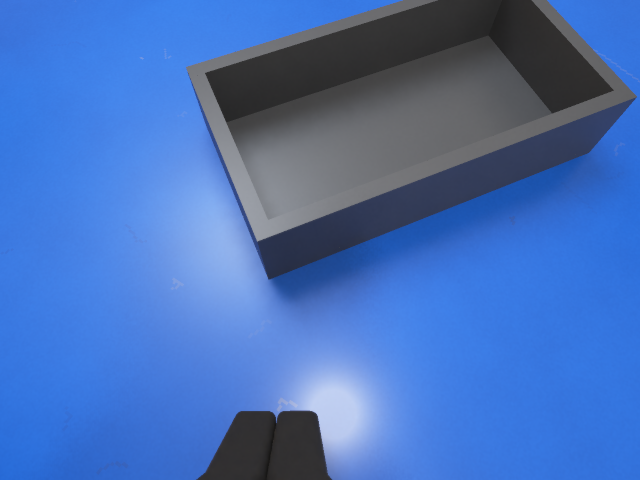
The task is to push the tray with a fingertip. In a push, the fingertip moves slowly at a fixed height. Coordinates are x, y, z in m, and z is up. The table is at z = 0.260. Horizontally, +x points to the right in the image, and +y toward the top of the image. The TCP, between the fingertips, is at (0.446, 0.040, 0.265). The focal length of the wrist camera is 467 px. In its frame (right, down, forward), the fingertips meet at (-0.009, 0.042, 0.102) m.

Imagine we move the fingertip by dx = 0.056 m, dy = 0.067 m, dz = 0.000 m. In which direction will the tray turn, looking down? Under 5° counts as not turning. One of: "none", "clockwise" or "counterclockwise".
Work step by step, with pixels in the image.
The push goes from (276, 433) to (487, 173).
In the image, it goes mostly up.
The center of mass is at (398, 120). Projected to the push's height, it's at (396, 129).
The push's line passes right of the center of mass.
Pushing up, right of the center of mass, turns it counterclockwise.
Answer: counterclockwise
